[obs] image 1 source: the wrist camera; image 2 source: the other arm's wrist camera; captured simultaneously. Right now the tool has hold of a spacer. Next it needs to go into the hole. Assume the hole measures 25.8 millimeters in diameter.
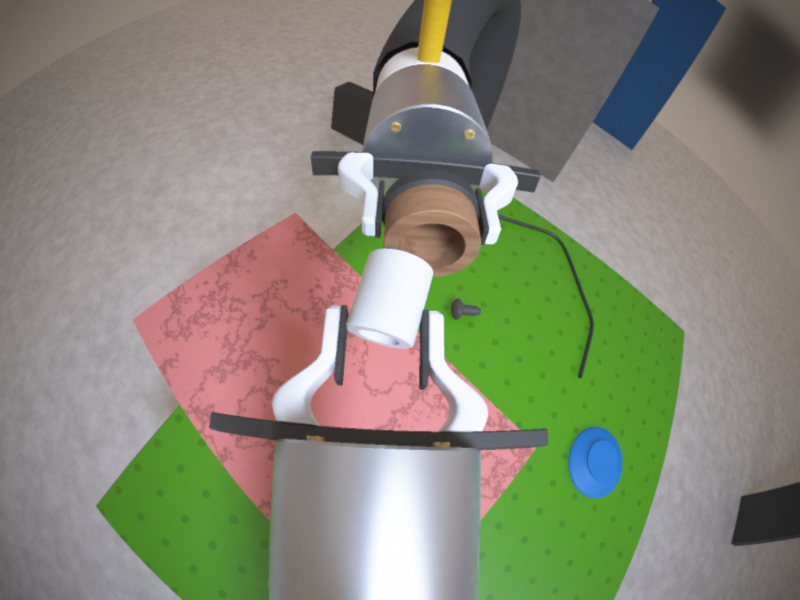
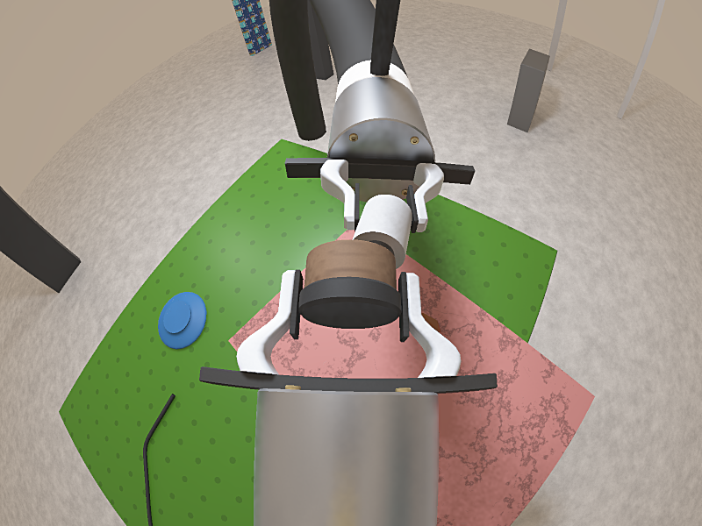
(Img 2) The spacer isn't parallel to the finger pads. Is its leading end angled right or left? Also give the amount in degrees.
Left, 13.5°
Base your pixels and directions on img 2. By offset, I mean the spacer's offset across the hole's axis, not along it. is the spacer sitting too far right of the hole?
yes
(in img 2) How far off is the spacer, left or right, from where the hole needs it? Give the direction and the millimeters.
11.5 mm right
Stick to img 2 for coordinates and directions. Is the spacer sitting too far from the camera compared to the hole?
Yes
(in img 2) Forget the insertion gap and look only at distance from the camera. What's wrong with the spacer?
Too far from the camera.
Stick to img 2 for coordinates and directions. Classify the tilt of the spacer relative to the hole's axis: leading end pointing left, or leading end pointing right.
Left
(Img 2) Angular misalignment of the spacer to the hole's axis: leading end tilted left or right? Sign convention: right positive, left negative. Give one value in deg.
-12.7
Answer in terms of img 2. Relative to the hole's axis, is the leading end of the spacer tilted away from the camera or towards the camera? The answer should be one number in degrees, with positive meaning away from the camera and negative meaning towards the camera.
-16.8
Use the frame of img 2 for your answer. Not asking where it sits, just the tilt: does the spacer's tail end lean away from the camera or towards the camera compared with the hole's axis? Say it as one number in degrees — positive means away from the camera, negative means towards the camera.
16.8
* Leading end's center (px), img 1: (400, 265)
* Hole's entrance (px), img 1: (432, 247)
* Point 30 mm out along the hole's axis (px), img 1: (435, 313)
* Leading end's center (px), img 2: (377, 253)
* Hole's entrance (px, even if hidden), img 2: (351, 261)
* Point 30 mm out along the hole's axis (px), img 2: (352, 204)
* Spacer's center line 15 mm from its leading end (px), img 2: (383, 231)
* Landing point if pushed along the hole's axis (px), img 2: (377, 266)
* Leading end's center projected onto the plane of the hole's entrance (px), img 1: (401, 252)
